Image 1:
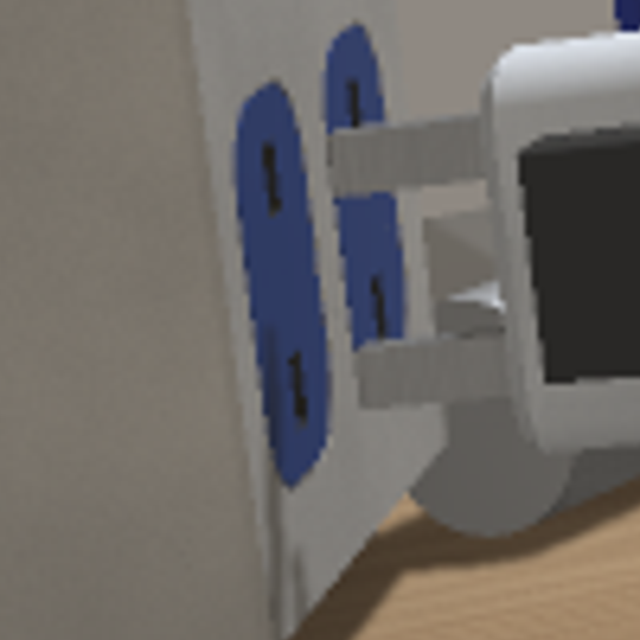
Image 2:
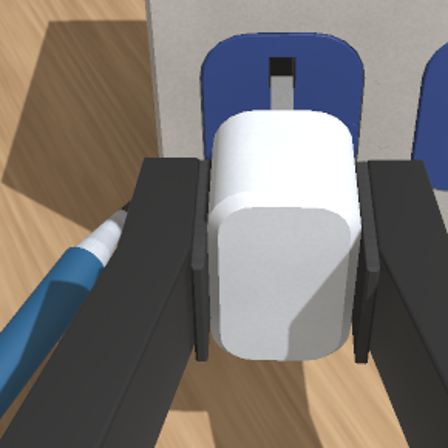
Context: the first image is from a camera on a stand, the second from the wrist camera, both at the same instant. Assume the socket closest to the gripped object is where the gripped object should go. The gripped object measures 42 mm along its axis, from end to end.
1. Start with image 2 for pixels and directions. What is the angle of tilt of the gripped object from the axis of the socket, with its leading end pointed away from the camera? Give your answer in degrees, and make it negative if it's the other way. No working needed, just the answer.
0.8
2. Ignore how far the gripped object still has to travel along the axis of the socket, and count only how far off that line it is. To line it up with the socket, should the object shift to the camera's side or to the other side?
the other side
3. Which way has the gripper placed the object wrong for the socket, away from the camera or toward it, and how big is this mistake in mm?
Toward the camera, 0.9 mm.
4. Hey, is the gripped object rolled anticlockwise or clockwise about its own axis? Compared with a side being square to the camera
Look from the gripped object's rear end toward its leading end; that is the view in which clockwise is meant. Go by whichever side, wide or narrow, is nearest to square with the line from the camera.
Clockwise
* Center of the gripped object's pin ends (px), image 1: (345, 271)
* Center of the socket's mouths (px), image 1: (285, 285)
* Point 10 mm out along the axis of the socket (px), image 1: (380, 275)
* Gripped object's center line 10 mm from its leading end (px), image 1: (441, 260)
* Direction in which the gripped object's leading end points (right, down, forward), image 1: [-0.95, 0.06, 0.31]
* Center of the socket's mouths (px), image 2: (281, 119)
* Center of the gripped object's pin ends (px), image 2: (280, 135)
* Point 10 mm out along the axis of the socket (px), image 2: (282, 149)
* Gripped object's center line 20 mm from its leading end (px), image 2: (281, 201)
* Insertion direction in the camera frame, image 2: [0.02, -0.69, 0.73]
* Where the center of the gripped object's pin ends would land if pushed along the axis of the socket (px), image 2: (279, 115)
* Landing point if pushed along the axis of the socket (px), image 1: (283, 277)
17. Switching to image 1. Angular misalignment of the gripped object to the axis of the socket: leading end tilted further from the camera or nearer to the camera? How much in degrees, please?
Further, 0.6 degrees
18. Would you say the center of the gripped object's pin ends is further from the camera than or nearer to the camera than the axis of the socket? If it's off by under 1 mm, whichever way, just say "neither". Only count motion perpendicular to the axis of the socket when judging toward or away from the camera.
neither
